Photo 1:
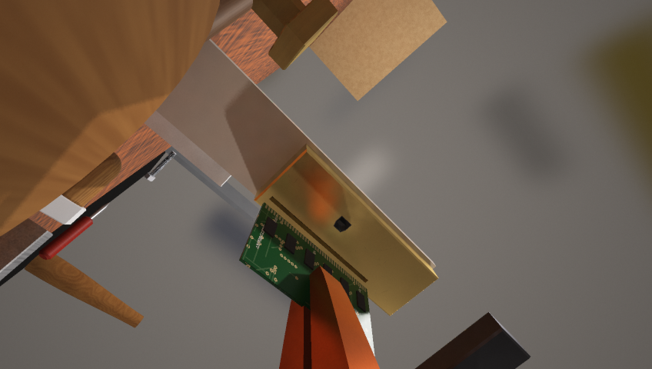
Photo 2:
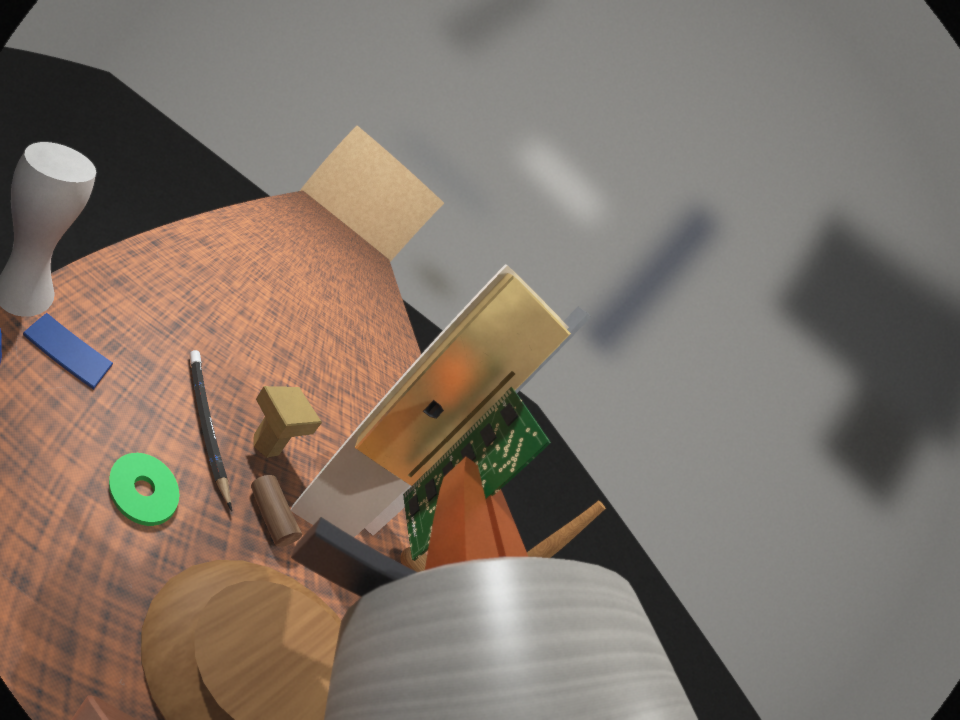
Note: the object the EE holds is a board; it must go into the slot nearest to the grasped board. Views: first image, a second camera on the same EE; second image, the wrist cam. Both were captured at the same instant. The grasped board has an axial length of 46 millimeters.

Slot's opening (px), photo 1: (321, 242)
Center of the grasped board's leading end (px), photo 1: (318, 249)
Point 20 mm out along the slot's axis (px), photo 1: (323, 260)
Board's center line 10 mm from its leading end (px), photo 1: (317, 260)
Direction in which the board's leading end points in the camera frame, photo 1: [0.03, -0.45, 0.89]
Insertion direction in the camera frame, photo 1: [-0.08, -0.34, 0.94]
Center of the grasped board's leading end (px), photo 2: (454, 445)
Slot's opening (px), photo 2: (458, 428)
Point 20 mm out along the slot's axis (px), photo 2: (460, 447)
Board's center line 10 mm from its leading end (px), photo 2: (458, 457)
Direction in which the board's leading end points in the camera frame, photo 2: [-0.25, -0.41, 0.88]
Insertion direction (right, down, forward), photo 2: [-0.12, -0.33, 0.93]
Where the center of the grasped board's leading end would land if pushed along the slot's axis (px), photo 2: (452, 433)
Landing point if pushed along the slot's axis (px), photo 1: (317, 238)

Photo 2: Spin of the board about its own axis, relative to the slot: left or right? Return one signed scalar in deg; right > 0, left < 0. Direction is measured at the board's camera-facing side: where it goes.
0

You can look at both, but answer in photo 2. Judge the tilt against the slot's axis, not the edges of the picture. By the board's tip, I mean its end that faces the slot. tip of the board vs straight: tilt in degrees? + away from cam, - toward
-6°

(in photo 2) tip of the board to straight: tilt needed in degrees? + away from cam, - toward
+6°

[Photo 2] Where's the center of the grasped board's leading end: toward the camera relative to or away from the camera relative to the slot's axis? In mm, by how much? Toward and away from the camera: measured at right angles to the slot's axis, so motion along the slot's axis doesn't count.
Away, 2.6 mm

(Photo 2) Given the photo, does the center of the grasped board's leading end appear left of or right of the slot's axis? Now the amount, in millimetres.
Left, 3.1 mm

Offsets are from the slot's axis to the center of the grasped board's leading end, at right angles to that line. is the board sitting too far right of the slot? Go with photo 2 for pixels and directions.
no
